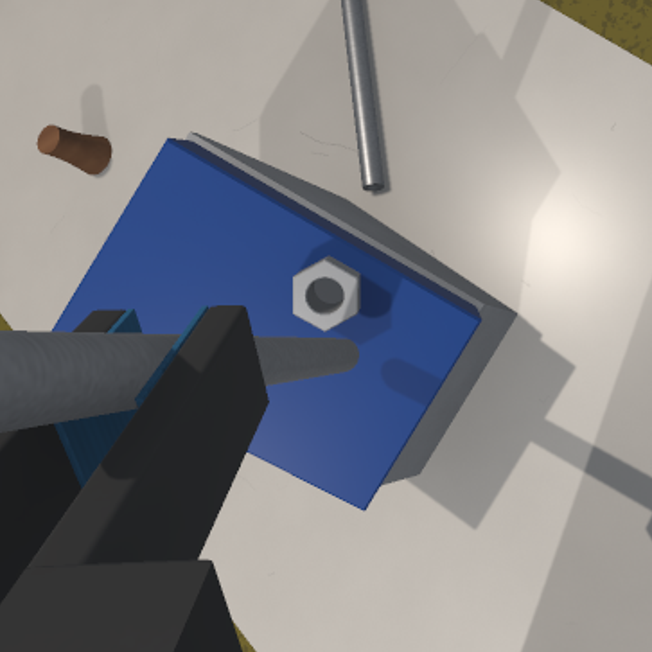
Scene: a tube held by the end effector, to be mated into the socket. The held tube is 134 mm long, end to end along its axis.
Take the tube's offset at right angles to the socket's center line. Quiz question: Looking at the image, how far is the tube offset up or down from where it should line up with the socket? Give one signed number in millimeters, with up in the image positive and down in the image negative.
-15.4 mm

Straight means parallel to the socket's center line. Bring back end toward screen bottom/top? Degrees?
Toward screen bottom, 14°

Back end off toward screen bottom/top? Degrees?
Toward screen top, 14°

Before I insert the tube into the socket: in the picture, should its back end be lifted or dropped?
Dropped

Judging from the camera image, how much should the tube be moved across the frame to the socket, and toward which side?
4.8 mm toward the left

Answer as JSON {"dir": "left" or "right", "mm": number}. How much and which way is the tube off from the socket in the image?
{"dir": "right", "mm": 4.8}

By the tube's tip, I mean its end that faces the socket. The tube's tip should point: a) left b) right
a

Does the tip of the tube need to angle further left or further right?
Further left

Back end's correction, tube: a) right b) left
a
